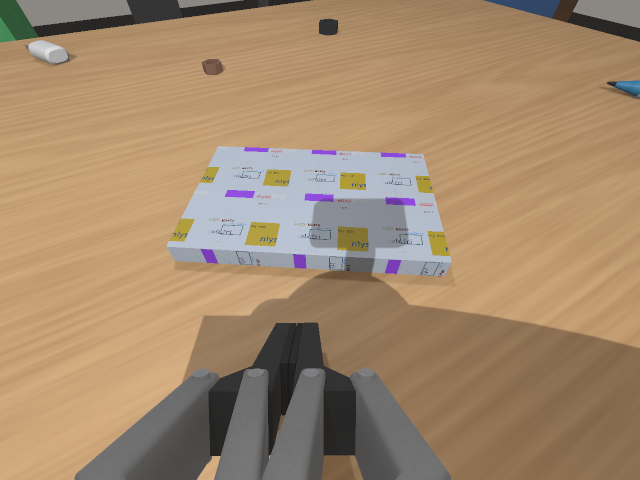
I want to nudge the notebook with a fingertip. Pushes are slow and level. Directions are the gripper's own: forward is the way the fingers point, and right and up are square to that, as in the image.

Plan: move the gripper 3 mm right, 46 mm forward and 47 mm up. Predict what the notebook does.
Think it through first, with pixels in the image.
The push goes from (297, 342) to (308, 231).
In the image, it goes mostly up.
The center of mass is at (313, 201).
The push's line passes through the center of mass.
Pushing up, through the center of mass, slides it with almost no turn.
Answer: It slides along with almost no turn.

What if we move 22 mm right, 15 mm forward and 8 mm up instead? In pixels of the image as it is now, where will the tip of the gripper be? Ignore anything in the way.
(344, 314)
